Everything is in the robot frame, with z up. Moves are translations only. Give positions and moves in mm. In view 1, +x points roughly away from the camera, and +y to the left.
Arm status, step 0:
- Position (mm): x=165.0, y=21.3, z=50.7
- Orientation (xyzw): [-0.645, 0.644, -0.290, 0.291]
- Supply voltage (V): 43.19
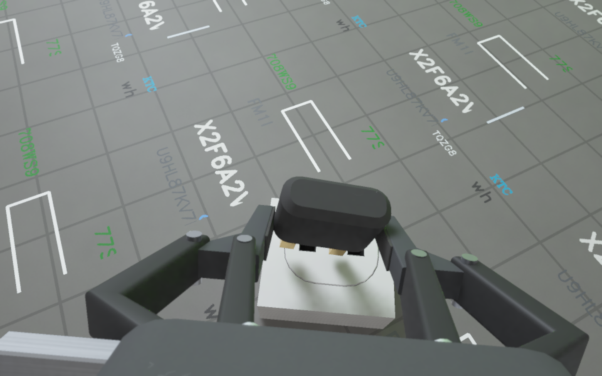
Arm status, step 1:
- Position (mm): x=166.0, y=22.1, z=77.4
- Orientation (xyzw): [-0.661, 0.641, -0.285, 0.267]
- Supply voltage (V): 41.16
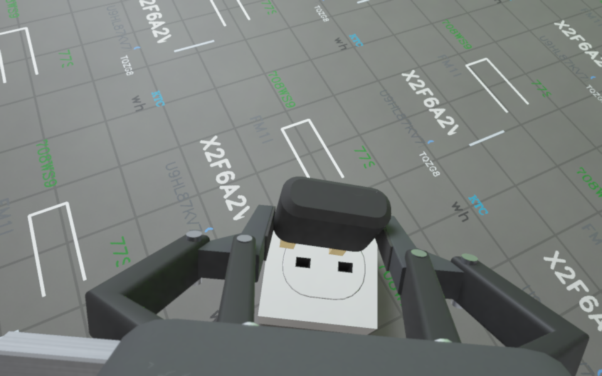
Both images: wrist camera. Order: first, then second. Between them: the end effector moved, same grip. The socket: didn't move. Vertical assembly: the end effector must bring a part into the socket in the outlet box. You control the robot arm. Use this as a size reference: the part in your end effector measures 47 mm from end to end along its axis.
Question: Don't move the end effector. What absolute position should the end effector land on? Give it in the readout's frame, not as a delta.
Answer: x=166.0, y=22.1, z=77.4
